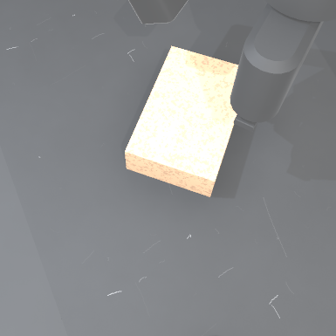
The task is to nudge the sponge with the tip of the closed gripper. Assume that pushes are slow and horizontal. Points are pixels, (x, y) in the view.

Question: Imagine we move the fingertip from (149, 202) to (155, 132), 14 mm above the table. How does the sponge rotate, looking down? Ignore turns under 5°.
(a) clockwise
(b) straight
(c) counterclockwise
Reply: a
